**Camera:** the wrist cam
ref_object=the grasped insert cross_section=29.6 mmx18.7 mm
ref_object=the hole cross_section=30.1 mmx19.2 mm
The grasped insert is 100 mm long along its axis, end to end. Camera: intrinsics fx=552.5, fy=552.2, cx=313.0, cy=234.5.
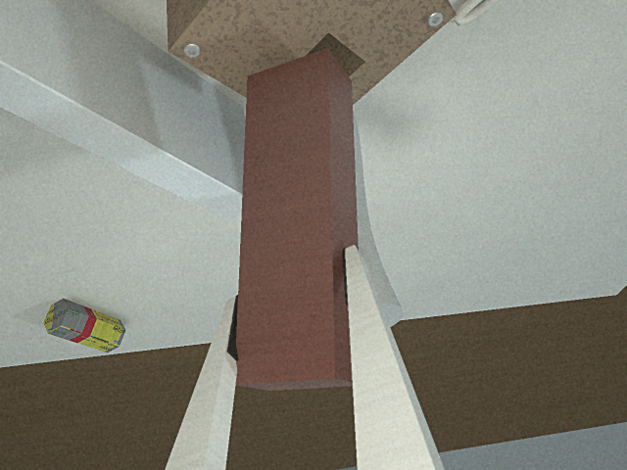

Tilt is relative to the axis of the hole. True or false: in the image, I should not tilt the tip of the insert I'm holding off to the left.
False
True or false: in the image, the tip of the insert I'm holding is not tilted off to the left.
True
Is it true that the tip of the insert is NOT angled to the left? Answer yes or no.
yes
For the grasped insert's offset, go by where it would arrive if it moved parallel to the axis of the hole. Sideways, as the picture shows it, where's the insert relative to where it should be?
Too far left
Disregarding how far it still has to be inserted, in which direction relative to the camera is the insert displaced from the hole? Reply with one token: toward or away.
toward
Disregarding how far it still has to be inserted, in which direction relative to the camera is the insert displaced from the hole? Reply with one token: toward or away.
toward
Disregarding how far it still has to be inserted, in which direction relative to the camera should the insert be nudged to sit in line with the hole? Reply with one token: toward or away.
away
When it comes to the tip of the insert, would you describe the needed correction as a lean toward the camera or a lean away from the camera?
Away
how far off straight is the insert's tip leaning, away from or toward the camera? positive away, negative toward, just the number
-12.6°
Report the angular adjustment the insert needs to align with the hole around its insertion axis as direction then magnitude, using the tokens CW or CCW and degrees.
CCW 17.5
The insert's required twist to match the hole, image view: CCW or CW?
CCW
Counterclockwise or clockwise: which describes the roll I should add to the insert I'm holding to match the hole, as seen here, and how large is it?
Counterclockwise, 17.5°.
